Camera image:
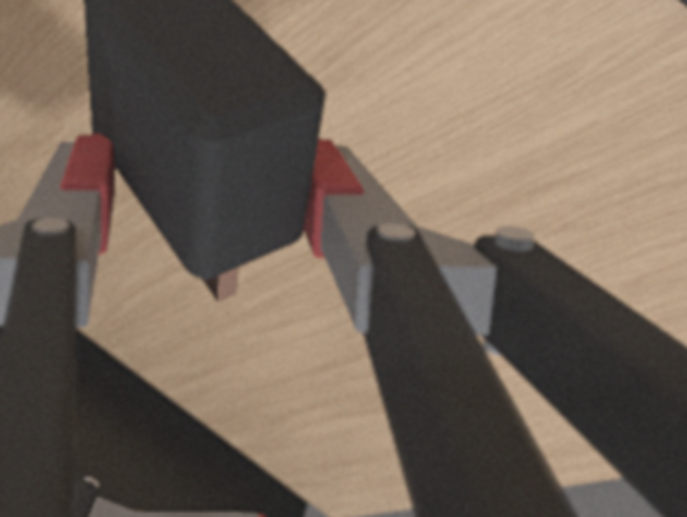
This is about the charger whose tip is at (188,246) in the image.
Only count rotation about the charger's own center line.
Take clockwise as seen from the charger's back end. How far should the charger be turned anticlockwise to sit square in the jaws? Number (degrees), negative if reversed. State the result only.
-28.3

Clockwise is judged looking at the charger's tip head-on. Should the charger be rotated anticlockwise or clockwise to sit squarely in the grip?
Anticlockwise

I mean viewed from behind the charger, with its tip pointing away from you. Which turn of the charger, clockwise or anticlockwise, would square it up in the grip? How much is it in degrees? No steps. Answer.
28.3° clockwise

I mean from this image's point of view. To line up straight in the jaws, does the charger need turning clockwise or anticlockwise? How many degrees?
28.3° clockwise
